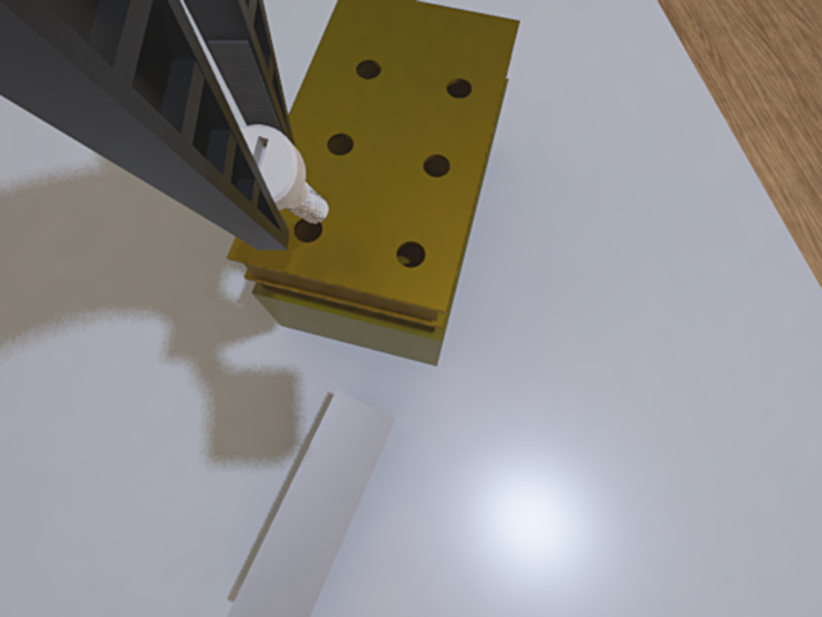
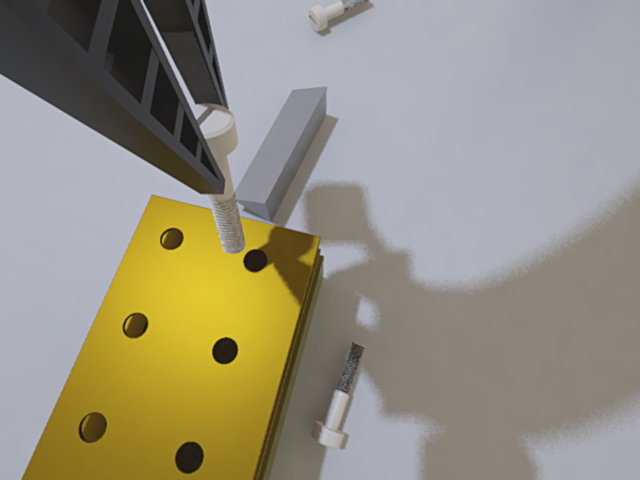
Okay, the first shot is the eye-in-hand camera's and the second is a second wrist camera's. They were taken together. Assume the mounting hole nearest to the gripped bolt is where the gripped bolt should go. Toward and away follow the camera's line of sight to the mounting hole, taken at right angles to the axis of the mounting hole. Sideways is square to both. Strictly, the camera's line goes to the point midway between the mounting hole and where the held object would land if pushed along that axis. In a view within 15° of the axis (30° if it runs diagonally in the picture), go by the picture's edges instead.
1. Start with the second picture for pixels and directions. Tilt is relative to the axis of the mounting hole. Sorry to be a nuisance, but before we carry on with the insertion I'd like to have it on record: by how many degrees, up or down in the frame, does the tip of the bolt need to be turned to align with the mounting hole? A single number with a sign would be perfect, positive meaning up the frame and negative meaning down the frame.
+21.2°

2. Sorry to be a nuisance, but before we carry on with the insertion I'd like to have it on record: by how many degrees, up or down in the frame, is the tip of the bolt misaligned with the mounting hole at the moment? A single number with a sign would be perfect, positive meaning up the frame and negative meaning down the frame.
-21.2°

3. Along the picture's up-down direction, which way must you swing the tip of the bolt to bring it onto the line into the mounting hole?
Upward

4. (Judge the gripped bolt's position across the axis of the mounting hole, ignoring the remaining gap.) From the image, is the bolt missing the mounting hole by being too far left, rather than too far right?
Yes

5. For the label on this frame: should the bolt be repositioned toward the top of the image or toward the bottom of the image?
Bottom

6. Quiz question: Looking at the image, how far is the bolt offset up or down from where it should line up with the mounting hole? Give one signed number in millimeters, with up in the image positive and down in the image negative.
+1.5 mm

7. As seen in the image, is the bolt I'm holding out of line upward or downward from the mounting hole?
upward
